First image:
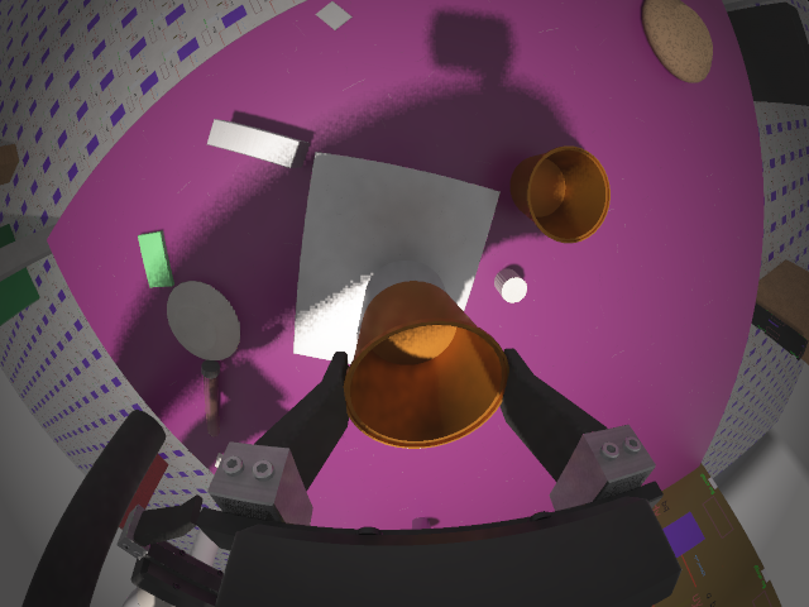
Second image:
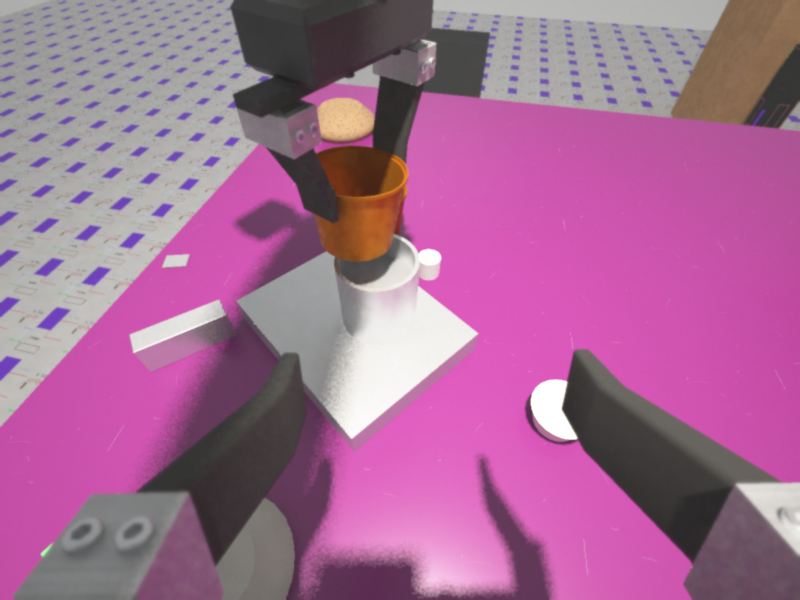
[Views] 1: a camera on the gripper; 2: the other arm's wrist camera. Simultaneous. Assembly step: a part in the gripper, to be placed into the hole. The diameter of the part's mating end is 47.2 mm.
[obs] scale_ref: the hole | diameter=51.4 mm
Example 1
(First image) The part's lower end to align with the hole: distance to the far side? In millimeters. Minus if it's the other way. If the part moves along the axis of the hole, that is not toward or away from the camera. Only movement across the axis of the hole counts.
16.7
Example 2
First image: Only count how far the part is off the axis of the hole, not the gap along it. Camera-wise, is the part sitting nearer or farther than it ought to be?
nearer
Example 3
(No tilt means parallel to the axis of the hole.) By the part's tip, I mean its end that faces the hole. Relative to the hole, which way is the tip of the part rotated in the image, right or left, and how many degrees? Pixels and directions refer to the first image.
Left, 5 degrees
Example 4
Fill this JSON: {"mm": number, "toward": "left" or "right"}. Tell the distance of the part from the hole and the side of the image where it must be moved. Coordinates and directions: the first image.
{"mm": 1.9, "toward": "left"}
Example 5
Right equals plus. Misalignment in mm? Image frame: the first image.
1.9 mm
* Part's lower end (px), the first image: [411, 326]
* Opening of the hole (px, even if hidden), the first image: [408, 344]
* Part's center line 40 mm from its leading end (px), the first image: [424, 379]
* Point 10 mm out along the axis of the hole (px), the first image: [409, 355]
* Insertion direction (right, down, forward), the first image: [-0.01, -0.44, 0.90]
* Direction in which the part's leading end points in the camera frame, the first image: [-0.10, -0.46, 0.88]
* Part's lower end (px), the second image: [356, 238]
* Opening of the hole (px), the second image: [376, 259]
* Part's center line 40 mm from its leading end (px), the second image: [356, 183]
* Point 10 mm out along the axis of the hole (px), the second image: [376, 248]
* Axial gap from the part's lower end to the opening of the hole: 9.9 mm
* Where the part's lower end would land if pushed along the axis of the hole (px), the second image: [357, 249]
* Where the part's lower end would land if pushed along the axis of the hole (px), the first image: [410, 316]
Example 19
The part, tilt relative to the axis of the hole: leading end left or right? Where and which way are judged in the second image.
Left
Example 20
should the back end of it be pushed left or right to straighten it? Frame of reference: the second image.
left
